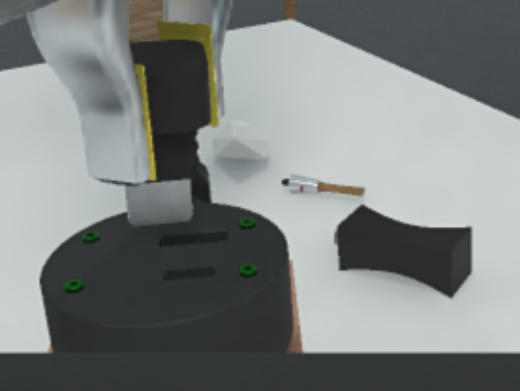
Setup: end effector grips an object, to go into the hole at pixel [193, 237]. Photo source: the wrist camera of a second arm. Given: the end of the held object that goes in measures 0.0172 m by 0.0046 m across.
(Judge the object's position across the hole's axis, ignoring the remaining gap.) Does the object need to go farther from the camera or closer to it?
Farther from the camera, by 10.9 mm.

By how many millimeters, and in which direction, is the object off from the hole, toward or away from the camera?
10.9 mm toward the camera

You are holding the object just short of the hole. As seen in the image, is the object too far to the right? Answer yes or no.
No

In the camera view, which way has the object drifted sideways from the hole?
To the left

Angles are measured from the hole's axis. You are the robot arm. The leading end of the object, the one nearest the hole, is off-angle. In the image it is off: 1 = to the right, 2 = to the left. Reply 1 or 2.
2

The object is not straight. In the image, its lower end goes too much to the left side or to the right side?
left

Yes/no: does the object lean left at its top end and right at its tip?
no

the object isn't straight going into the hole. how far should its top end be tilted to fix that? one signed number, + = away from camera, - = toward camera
+2.4°

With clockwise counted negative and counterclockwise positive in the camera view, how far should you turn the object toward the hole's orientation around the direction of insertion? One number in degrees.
-6.1°

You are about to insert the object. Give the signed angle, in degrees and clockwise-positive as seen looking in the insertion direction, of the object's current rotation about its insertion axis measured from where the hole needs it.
-6.1°

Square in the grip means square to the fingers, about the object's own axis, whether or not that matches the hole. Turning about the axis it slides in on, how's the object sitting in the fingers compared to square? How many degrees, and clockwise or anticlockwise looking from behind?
30.7 degrees anticlockwise

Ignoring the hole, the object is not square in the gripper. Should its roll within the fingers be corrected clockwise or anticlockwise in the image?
Clockwise

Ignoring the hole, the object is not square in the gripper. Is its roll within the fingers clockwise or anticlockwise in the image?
Anticlockwise
